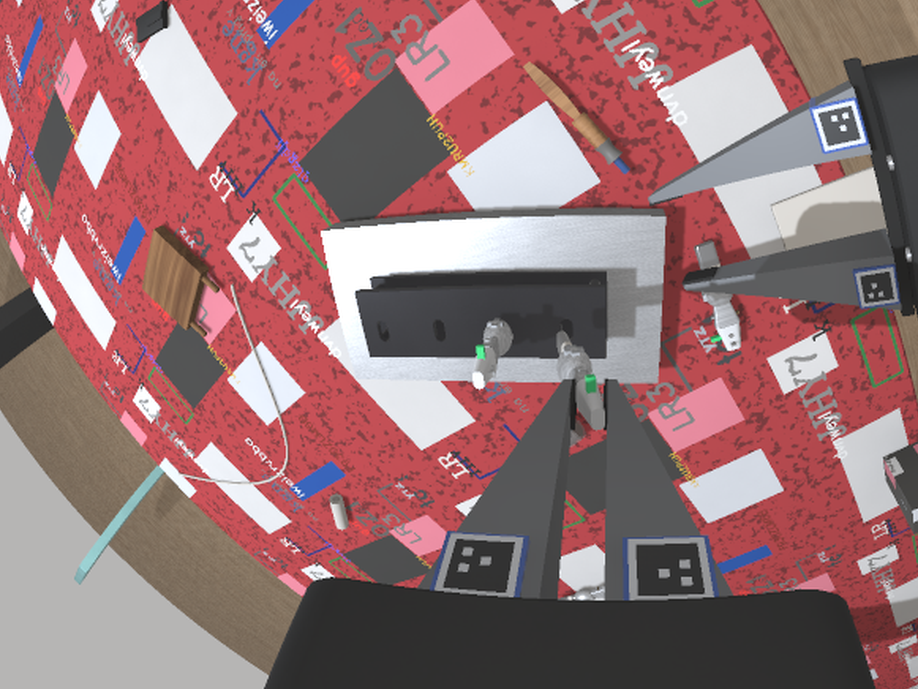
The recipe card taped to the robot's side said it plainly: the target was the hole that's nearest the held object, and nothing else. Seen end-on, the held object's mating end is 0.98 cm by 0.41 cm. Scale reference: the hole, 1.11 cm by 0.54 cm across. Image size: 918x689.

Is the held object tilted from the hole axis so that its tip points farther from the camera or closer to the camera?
Farther

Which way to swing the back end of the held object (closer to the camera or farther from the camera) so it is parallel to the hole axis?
Farther

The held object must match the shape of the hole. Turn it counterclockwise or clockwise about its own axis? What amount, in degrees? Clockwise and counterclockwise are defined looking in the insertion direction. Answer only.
0°

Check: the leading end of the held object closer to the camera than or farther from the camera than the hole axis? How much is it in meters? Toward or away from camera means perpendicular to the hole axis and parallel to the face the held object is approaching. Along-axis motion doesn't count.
0.0045 m closer

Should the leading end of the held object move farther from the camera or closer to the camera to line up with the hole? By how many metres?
0.0045 m farther

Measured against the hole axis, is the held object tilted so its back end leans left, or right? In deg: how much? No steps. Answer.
15° right

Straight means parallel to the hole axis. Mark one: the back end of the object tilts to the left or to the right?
right

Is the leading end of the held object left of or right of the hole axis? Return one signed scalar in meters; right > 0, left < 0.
-0.0010

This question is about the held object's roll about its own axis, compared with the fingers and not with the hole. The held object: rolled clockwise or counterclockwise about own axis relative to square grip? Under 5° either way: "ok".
ok
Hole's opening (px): (566, 330)
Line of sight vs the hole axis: 27°
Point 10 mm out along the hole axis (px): (564, 341)
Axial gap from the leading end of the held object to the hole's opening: 0.0192 m
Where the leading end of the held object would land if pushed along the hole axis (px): (566, 321)
